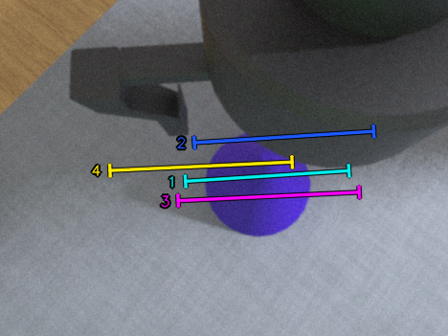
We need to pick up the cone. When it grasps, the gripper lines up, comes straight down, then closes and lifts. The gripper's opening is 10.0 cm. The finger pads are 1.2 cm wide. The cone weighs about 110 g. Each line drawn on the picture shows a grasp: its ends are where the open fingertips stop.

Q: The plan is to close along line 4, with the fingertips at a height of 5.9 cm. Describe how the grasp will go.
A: It's held firmly, and lifts cleanly.
